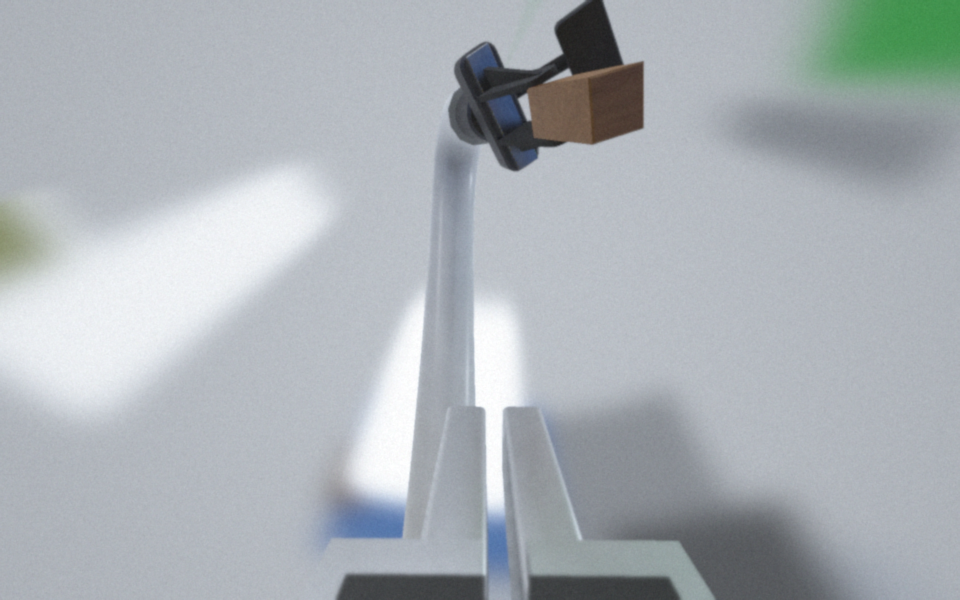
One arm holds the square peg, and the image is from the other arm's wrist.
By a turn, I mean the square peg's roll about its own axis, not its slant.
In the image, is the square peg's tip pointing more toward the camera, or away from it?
toward
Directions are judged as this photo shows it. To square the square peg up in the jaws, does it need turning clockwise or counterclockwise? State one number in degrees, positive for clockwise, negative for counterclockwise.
-15.6
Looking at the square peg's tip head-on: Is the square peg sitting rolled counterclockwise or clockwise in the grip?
clockwise
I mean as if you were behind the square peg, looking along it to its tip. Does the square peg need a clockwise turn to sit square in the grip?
yes
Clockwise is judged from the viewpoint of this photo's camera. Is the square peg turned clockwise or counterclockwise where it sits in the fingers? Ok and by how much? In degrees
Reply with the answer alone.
15.6° clockwise
